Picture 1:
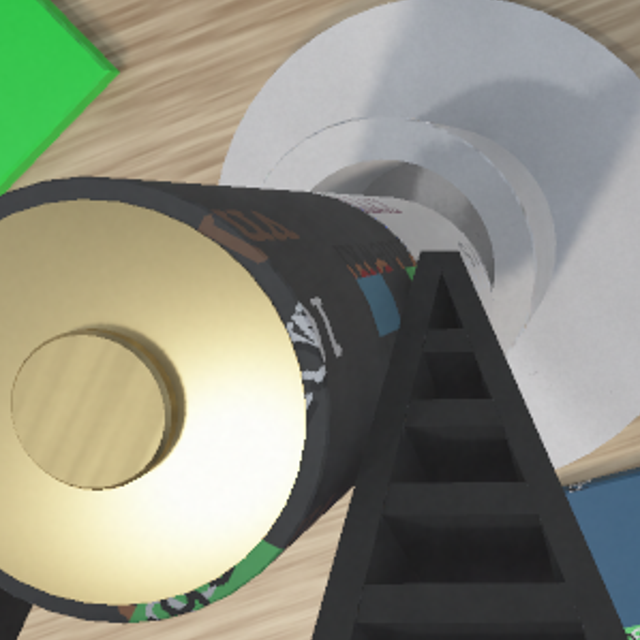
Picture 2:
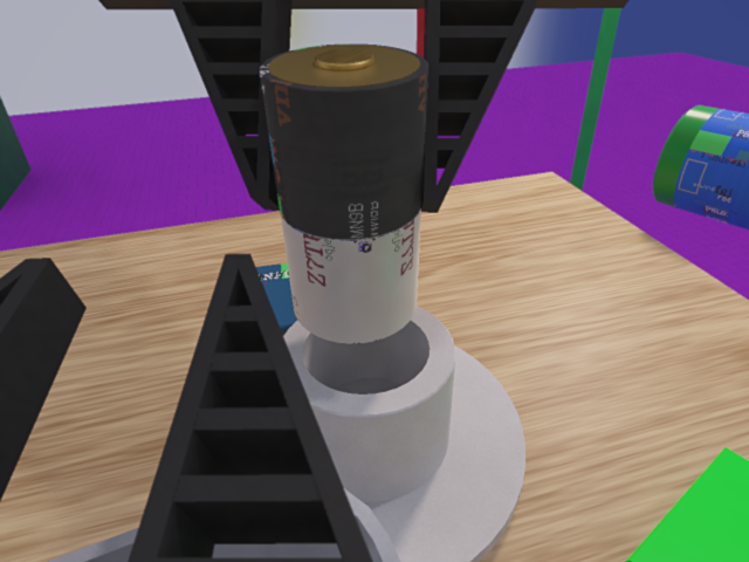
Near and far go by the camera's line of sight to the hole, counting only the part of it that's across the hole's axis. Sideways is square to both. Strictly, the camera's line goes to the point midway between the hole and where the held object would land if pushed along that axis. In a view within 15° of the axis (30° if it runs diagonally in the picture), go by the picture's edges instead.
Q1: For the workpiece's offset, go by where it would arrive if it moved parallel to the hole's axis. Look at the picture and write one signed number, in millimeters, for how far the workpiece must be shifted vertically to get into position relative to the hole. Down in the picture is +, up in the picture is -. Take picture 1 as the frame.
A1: -5.4 mm
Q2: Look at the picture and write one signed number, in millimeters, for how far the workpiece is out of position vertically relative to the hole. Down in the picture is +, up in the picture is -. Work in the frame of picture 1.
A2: +5.4 mm
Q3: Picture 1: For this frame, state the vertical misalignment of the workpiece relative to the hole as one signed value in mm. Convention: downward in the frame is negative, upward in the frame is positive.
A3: -5.4 mm
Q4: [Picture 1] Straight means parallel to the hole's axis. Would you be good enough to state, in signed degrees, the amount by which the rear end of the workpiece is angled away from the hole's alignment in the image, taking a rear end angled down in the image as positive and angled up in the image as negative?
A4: -4°
